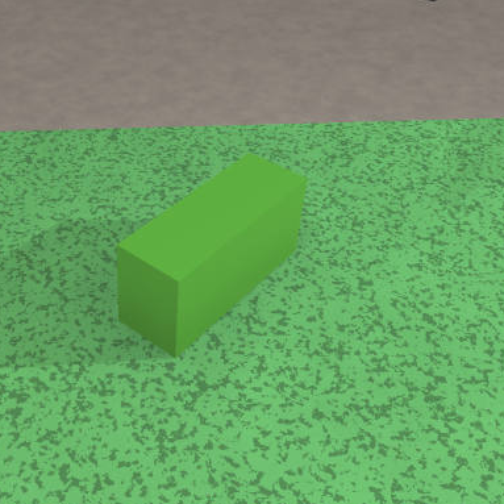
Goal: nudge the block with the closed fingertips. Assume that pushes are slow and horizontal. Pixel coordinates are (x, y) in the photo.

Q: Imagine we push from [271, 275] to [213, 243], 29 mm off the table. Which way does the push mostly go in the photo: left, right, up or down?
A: left

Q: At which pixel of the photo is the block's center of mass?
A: [214, 248]

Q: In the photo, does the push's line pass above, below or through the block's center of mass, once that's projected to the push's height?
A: Through it

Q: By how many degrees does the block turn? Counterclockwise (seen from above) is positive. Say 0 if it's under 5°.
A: 0
